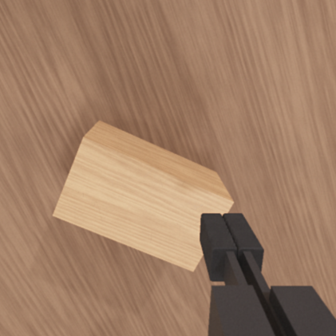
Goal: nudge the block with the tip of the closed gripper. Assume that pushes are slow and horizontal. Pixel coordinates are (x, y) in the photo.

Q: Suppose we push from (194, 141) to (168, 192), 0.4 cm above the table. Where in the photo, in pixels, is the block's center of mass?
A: (143, 191)

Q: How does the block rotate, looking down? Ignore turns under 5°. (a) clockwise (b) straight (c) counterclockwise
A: a
